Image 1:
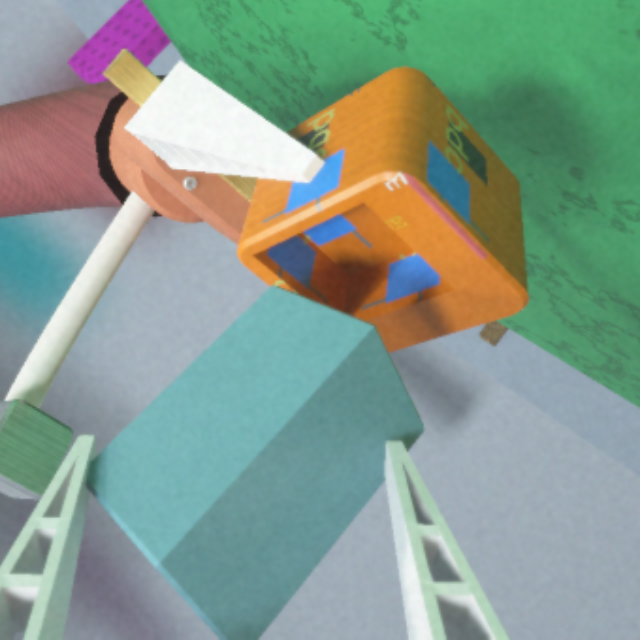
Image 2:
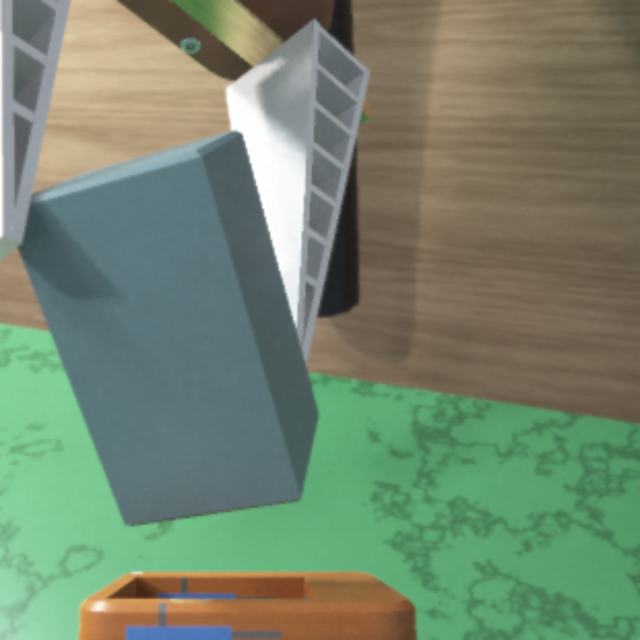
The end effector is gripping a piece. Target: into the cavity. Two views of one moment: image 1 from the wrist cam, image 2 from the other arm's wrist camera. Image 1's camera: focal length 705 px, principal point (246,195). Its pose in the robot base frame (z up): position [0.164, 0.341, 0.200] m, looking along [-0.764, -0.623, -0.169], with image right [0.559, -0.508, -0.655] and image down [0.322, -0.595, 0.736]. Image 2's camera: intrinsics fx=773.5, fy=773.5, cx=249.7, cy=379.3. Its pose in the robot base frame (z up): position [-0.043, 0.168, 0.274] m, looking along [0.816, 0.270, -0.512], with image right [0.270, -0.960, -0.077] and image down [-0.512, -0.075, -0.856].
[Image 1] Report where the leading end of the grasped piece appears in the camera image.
(348,352)
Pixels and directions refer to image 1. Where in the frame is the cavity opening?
(351,272)
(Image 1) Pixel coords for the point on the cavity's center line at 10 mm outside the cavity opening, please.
(346,305)
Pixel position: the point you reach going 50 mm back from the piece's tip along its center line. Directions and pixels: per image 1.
(186,530)
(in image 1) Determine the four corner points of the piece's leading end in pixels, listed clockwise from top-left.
(278,286), (375,324), (422,422), (327,373)
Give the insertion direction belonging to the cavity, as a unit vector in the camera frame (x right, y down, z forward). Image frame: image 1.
[0.21, -0.70, 0.68]
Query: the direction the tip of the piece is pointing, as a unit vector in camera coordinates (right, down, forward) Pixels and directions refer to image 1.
[0.69, -0.61, 0.40]
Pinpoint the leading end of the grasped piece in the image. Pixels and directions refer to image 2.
(230,470)
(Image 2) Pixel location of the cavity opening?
(216,586)
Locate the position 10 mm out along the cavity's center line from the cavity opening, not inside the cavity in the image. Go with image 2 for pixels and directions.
(217,531)
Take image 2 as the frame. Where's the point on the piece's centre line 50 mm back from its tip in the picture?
(147,213)
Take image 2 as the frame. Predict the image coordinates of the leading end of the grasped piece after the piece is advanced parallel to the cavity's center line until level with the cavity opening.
(229,586)
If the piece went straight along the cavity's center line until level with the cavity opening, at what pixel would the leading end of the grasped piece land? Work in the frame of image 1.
(358,277)
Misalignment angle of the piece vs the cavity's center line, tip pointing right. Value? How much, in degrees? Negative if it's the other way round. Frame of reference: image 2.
17
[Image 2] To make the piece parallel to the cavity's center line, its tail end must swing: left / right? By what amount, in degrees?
right, 17 degrees
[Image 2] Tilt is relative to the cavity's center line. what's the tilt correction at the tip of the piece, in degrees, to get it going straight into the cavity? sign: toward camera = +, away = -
+29°
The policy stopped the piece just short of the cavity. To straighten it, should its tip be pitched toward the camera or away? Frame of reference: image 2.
Its tip should be pitched toward the camera.
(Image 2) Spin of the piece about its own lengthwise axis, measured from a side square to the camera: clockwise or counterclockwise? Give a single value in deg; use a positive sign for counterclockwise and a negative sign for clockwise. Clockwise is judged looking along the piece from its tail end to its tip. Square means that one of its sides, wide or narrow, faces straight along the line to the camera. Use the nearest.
-20
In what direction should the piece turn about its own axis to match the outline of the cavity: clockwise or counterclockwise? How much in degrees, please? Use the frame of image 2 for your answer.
counterclockwise, 14 degrees
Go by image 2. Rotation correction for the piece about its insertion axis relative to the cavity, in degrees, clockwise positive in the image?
-14
